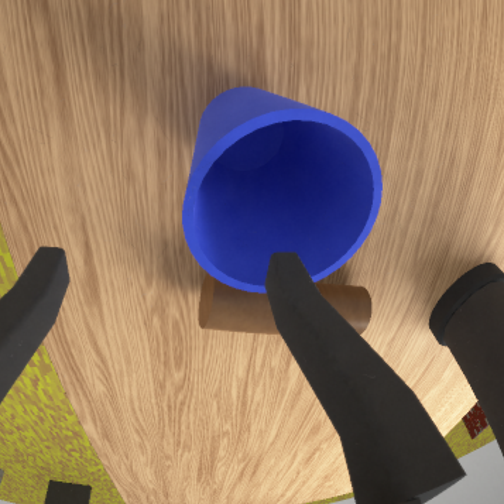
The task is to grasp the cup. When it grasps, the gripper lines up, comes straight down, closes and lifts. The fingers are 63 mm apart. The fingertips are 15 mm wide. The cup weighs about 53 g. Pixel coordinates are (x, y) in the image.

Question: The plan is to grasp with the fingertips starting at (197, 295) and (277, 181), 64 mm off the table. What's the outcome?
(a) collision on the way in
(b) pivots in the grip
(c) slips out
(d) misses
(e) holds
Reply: e
